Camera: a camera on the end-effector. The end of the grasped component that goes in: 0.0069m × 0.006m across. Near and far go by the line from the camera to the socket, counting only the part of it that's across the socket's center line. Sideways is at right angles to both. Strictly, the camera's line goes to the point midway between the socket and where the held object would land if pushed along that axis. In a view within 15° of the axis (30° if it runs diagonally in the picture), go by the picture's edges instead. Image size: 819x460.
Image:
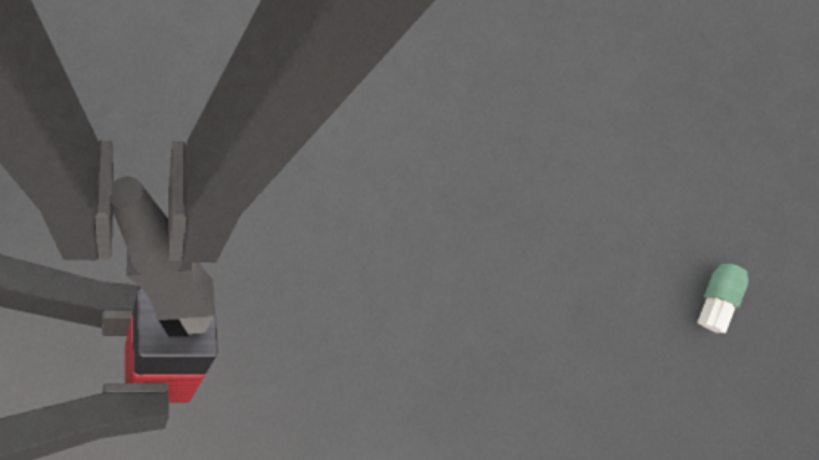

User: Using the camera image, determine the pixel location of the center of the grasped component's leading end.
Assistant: (196, 319)
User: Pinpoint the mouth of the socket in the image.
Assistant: (177, 320)
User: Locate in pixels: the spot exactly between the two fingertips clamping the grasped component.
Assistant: (140, 224)
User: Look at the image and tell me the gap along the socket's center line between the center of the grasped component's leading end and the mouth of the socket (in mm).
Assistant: 1.2
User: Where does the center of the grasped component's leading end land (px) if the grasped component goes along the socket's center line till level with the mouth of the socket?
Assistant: (195, 321)
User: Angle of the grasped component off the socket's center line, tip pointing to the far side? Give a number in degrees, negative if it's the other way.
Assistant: +8.5
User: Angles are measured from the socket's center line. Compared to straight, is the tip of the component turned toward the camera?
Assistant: No
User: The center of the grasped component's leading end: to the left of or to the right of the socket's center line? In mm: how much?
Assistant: 3.5 mm right
